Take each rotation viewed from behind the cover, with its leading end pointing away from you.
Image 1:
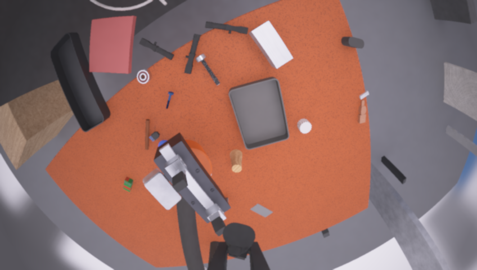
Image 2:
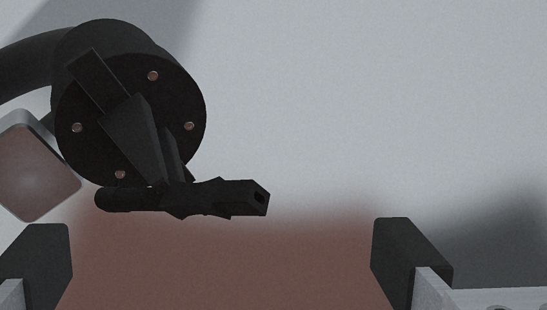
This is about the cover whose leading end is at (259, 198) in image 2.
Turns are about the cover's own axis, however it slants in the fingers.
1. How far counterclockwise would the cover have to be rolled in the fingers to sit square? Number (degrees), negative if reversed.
16
